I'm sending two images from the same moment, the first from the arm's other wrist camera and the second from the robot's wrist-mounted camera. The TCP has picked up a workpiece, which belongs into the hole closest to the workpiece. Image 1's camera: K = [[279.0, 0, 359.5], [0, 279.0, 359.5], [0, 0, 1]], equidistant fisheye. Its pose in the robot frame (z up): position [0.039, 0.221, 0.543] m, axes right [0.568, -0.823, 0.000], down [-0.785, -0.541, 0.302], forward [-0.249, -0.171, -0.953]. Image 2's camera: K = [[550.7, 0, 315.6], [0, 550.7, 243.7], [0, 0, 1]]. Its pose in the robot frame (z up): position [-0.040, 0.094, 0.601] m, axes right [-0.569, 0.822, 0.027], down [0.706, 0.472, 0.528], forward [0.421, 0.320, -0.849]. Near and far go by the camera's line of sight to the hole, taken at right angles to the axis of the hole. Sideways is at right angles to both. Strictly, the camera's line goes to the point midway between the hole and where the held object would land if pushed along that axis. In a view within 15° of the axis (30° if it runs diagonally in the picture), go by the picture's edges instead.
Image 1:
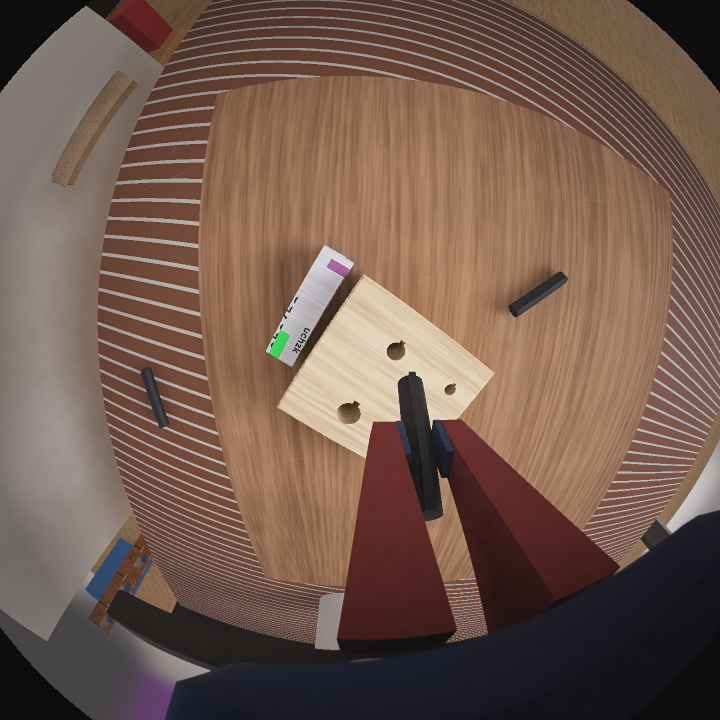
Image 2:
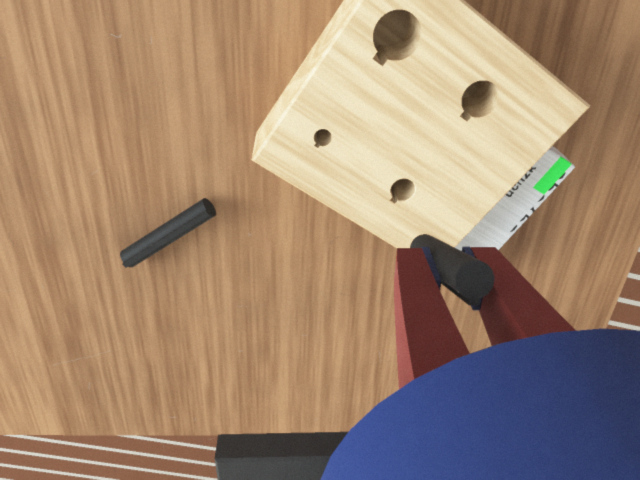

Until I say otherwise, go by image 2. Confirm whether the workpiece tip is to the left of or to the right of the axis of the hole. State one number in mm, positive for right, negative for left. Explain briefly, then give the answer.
Tip at x=424, y=248, hole at x=403, y=190
Gap along the axis ≈ 43.9 mm
Pushed straight in, it lands at x=402, y=189
Its miss has a component of 0.0 px left
Scale that way ≈ 2.54 px/mm
Offset = 0.0 / 2.54 = 0.0 mm
Final answer: 0.0
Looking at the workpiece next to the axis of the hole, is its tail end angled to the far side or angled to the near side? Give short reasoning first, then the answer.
Tip at x=424, y=248
50 mm back along its center line: x=474, y=279
If it were straight, that would be at x=462, y=352
The difference has a component of 54.5 px to the near side
At about 3.03 px/mm, that's 54.5 / 3.03 = 18.0 mm
Its tail end leans asin(18.0 / 50) = 21° that way, so its tip points to the far side
Final answer: Near side
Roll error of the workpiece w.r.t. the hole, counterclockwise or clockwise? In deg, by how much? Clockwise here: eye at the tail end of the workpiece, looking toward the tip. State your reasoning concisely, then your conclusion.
Across its tip, its midline runs from x=423, y=264 to x=424, y=231
Matched to the hole, that would run from x=414, y=262 to x=433, y=234
So it's rolled about 35° counterclockwise
Final answer: 35° counterclockwise
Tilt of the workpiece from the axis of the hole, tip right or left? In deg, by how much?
10° left
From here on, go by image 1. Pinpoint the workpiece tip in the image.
x=410, y=383
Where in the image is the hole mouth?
x=395, y=351
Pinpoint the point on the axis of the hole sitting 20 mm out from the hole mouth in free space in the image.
x=401, y=363
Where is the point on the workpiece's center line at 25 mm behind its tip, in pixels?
x=417, y=440
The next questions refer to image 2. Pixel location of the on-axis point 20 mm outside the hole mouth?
x=411, y=214
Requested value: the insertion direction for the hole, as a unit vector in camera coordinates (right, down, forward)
[-0.03, -0.53, 0.85]
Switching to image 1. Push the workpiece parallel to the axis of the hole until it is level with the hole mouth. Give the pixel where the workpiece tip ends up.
x=395, y=351
